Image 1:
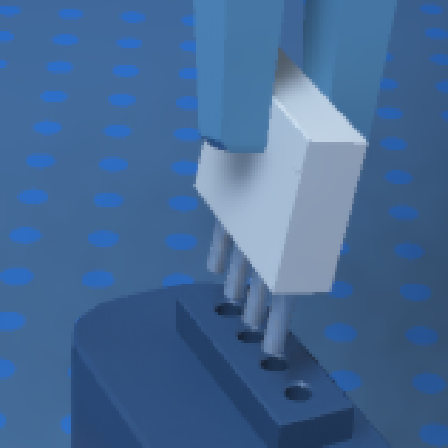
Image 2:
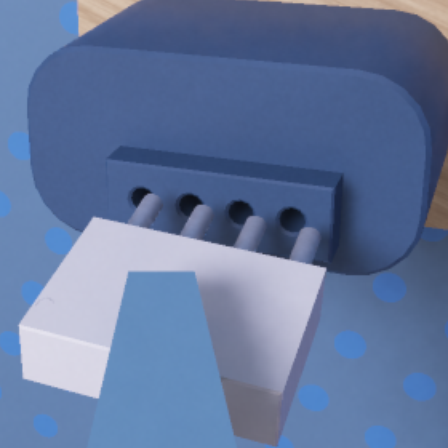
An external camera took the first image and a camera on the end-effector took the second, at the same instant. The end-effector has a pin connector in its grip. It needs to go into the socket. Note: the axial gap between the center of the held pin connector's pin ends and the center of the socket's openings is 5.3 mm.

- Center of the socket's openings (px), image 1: (262, 348)
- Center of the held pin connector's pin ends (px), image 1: (243, 307)
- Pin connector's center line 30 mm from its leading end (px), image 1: (284, 128)
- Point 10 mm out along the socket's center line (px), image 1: (266, 292)
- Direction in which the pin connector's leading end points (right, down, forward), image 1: [-0.23, 0.89, 0.40]
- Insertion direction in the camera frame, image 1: [-0.09, 0.87, 0.49]
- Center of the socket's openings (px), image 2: (215, 210)
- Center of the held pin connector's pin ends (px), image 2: (230, 218)
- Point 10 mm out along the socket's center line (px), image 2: (194, 238)
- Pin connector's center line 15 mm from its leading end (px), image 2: (198, 280)
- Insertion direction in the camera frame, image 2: [0.35, -0.36, 0.86]
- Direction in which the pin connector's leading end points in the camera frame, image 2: [0.33, -0.52, 0.79]
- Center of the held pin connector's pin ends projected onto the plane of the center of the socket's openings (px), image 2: (240, 204)
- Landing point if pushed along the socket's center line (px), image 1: (241, 336)
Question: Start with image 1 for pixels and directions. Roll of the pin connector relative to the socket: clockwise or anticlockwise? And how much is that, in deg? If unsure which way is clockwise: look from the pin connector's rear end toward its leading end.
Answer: Clockwise, 5°
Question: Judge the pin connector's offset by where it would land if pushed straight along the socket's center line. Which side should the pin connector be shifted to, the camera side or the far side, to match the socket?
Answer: The camera side, 2.8 mm.
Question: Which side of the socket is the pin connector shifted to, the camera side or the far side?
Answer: The far side, 2.8 mm.
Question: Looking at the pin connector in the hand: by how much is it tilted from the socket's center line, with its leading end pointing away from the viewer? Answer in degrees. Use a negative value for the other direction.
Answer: -5
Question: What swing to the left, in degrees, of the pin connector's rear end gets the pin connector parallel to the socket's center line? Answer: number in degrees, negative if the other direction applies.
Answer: +8
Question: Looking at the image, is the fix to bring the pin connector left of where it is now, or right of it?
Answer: The fix is to bring it right.
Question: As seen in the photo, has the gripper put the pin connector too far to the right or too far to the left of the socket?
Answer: It has put it too far to the left.
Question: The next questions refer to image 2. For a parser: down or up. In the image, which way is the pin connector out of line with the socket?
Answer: up
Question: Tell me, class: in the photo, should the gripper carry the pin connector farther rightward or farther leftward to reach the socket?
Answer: It should carry it farther leftward.
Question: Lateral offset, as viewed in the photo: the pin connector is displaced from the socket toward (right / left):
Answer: Right
